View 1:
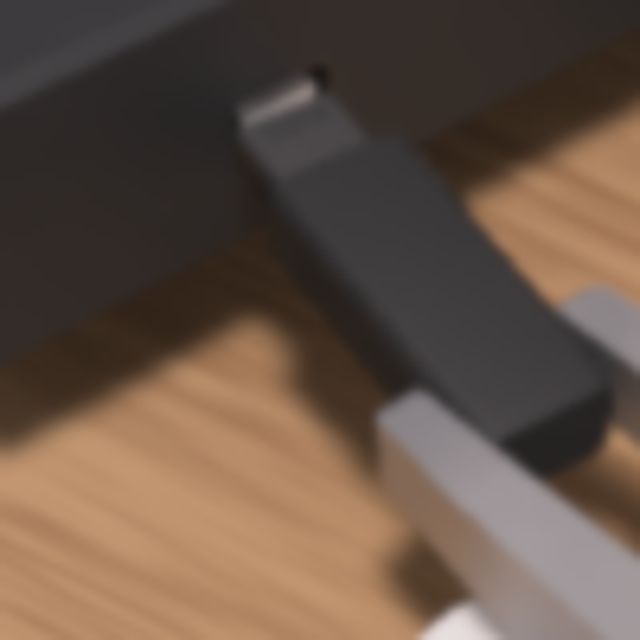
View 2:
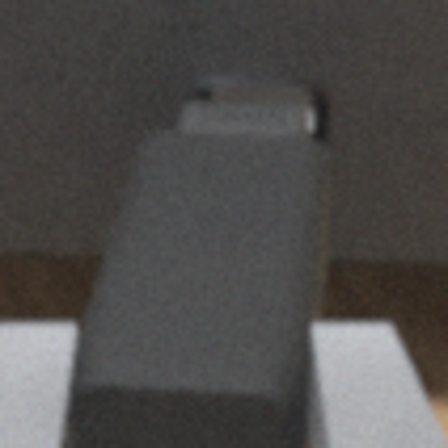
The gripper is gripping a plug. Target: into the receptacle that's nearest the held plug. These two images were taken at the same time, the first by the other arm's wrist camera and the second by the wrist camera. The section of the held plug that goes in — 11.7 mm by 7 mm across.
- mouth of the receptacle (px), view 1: (283, 112)
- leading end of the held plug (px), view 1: (283, 132)
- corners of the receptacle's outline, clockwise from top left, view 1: (233, 106), (327, 59), (332, 116), (239, 164)
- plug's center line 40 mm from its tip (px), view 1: (494, 381)
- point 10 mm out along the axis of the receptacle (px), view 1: (342, 159)
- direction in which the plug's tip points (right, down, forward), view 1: [-0.58, -0.71, 0.40]
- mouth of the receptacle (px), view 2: (261, 124)
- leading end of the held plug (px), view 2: (245, 137)
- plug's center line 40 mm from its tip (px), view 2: (195, 376)
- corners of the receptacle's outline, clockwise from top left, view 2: (196, 84), (330, 87), (326, 163), (194, 160)
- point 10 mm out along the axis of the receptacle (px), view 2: (265, 163)
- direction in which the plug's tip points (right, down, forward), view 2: [0.11, -0.38, 0.92]
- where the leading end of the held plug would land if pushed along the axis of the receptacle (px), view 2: (244, 130)
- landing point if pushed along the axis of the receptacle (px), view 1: (272, 122)
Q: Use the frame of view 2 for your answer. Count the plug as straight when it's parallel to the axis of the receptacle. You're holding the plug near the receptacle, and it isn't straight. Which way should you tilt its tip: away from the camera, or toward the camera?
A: away
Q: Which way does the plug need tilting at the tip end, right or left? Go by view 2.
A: Left
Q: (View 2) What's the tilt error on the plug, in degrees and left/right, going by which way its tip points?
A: 7° right
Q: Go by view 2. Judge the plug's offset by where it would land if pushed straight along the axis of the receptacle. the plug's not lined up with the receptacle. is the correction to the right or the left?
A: to the right
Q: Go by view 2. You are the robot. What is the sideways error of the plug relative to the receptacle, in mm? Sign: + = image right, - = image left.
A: -2 mm
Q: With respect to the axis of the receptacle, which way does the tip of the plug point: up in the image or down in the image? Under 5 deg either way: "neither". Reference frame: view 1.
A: up
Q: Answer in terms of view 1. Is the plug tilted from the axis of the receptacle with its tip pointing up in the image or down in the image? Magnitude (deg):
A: up, 9 deg
